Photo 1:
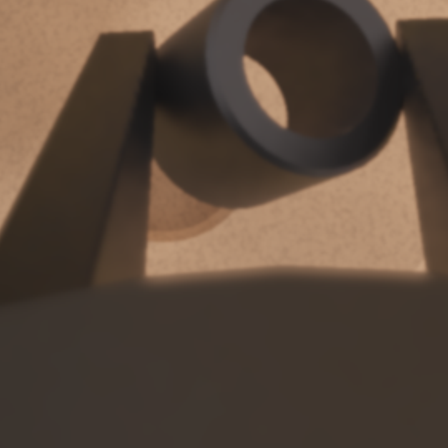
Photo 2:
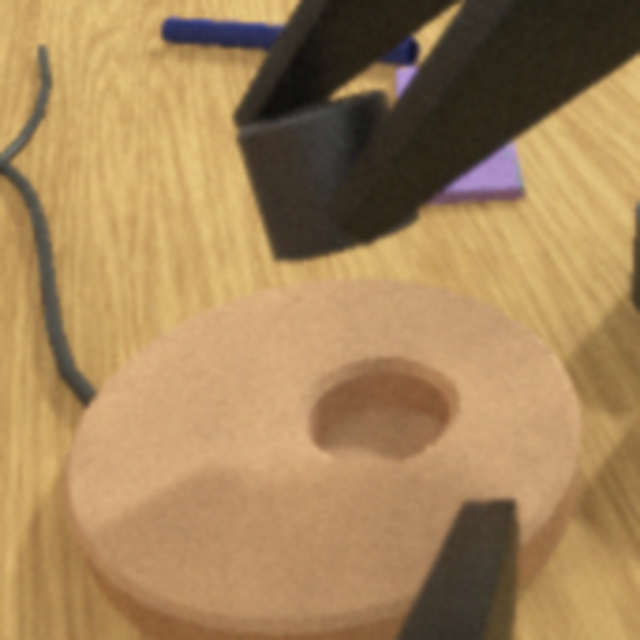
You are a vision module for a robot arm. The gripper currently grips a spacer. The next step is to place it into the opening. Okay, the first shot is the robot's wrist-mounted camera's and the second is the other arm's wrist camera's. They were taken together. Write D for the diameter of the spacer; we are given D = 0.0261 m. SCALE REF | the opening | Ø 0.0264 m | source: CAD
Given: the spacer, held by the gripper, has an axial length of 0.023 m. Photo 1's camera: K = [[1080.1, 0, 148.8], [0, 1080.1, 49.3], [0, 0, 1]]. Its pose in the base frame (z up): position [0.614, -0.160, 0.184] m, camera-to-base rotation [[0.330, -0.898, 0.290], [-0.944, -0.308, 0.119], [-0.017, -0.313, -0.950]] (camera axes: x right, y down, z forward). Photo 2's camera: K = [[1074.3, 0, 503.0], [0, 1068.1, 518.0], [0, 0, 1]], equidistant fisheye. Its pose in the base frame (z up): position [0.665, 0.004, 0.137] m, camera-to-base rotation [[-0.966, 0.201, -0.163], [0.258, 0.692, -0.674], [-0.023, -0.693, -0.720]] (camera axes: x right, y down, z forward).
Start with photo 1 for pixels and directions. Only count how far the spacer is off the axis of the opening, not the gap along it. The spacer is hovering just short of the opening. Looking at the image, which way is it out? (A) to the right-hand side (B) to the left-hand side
A
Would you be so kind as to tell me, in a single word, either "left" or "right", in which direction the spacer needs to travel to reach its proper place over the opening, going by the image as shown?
left
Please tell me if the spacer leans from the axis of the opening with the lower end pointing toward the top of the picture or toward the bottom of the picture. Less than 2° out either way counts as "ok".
ok
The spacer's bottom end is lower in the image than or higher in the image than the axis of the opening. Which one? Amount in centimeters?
Lower, 0.2 cm
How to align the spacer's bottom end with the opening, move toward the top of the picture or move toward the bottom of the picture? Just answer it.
Up
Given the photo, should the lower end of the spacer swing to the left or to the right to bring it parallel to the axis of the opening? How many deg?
Right, 21.8°
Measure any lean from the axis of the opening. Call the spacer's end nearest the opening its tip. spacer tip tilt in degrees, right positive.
-21.8
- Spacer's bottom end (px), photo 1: (228, 112)
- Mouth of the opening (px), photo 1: (163, 148)
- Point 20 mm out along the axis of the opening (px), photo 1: (162, 117)
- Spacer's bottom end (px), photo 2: (346, 236)
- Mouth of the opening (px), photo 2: (376, 408)
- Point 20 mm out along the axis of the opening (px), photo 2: (365, 318)
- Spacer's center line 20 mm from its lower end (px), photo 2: (313, 125)
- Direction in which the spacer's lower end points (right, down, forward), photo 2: [0.23, 0.86, 0.45]
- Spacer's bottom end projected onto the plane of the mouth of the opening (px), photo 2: (365, 379)
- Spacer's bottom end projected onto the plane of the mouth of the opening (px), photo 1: (218, 162)
